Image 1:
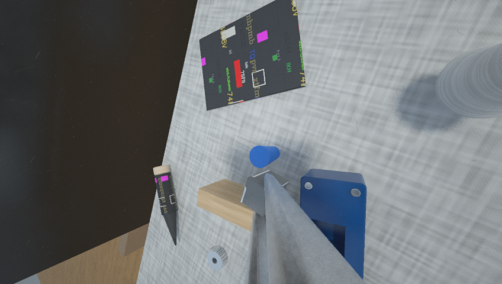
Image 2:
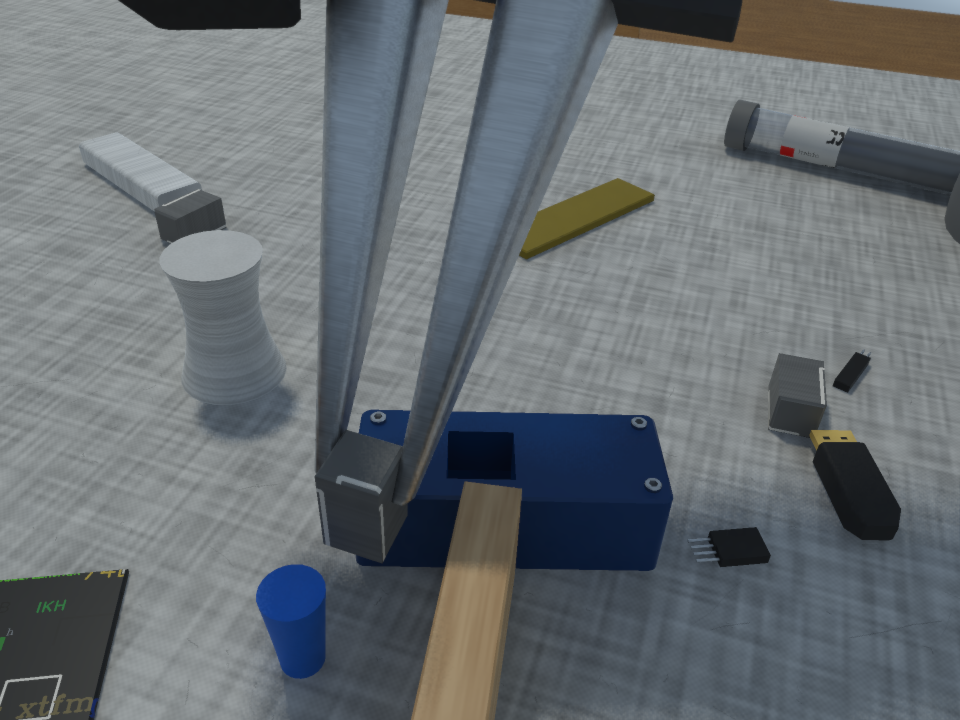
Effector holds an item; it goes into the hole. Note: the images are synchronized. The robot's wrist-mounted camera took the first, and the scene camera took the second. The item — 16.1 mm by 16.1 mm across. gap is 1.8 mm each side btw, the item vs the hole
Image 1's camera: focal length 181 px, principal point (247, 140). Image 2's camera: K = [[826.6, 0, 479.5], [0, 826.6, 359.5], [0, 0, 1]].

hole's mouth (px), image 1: (326, 237)
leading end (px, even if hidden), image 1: (274, 184)
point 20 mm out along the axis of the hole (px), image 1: (322, 257)
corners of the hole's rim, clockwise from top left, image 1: (310, 218), (345, 226), (344, 258), (310, 248)
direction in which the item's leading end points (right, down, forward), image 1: [0.54, -0.05, 0.84]
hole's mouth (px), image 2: (481, 454)
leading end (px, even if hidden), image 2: (366, 531)
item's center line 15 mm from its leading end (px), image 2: (363, 493)
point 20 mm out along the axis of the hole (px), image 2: (483, 402)
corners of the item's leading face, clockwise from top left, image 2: (353, 502), (403, 518), (380, 561), (328, 544)
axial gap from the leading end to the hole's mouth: 4.2 mm
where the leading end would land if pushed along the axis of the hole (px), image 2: (367, 542)
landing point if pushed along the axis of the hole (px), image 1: (277, 183)
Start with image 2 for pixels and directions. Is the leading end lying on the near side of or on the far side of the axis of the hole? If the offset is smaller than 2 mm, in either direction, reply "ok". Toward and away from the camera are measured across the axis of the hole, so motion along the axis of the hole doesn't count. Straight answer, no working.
near side
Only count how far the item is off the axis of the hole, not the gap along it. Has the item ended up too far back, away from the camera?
No
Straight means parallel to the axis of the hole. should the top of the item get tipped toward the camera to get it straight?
no
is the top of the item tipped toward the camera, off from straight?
yes
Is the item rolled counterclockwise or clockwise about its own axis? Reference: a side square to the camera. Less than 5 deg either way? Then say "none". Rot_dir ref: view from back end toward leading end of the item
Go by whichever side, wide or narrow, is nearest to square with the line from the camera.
clockwise
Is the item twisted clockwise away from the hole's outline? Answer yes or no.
Yes
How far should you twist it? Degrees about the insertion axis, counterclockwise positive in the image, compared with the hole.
+19.3
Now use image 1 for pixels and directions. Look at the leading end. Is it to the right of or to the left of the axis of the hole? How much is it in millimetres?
32.9 mm left
